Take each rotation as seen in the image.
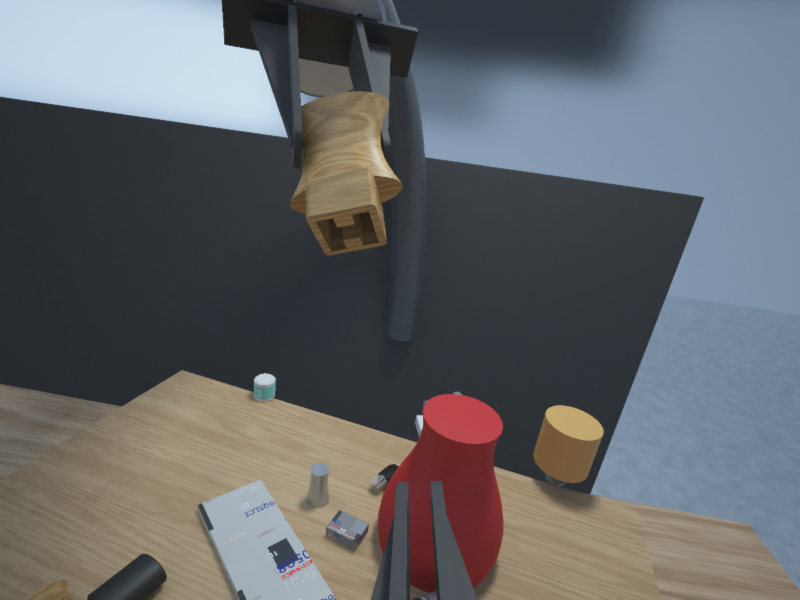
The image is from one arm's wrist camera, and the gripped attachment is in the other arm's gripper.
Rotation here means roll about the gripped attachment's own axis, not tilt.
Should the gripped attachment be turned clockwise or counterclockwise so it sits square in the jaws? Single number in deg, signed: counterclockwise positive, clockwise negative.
-24

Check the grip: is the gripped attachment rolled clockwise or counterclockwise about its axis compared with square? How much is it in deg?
counterclockwise, 24 degrees
